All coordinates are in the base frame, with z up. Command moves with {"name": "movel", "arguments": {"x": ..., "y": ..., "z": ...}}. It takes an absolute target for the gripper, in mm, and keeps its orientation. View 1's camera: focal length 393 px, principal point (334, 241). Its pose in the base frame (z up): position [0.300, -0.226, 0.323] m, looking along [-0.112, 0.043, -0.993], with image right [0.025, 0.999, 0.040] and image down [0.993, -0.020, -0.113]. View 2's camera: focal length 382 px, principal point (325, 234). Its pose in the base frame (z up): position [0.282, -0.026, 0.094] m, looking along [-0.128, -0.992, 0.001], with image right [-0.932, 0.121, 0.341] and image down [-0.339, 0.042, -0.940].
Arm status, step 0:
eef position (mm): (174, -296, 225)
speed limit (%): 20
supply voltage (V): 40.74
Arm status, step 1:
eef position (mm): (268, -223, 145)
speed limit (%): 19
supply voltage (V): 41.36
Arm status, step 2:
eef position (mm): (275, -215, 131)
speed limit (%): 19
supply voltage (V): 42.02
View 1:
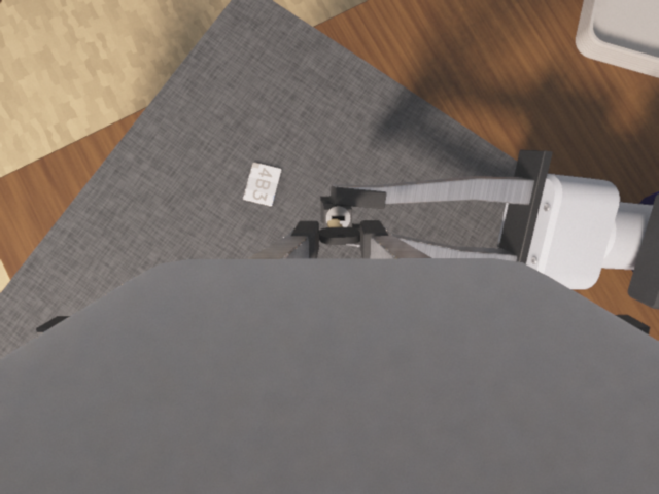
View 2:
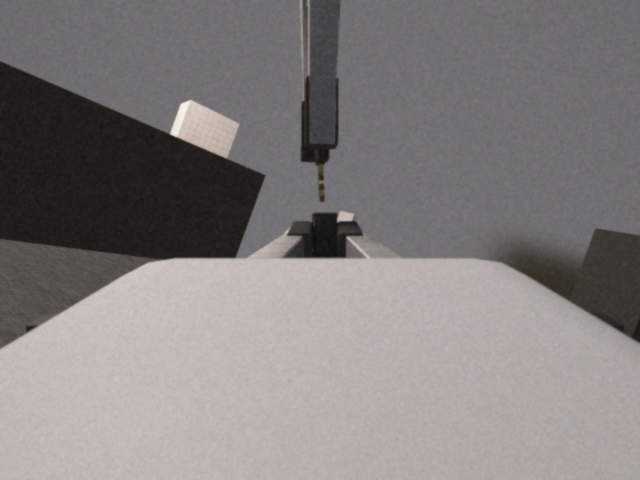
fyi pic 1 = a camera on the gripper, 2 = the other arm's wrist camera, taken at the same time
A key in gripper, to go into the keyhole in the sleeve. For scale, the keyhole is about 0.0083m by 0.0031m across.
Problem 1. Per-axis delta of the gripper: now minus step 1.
(7, 8, -14)
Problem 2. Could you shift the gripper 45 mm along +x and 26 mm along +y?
{"name": "movel", "arguments": {"x": 320, "y": -189, "z": 131}}
